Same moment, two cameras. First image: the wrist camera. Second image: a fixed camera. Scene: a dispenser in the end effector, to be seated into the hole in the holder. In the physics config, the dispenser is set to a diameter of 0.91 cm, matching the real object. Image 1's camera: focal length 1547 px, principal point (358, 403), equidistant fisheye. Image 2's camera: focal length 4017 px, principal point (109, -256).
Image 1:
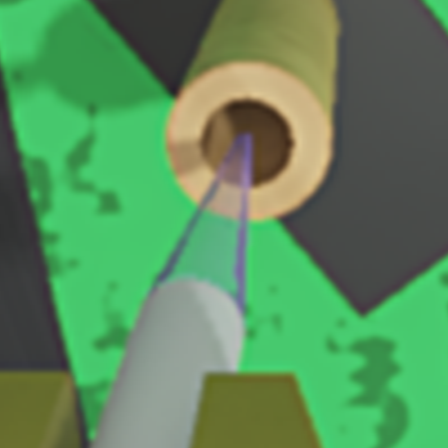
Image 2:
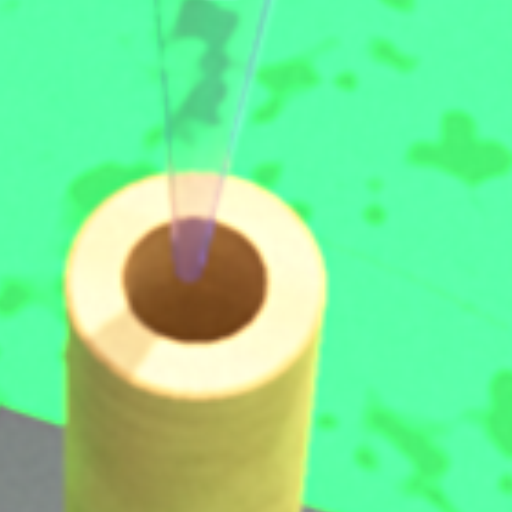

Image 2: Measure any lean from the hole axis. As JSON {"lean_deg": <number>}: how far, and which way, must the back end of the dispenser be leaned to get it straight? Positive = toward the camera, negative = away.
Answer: {"lean_deg": -4}
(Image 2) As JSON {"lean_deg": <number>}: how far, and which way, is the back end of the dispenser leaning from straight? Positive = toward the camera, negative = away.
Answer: {"lean_deg": 4}
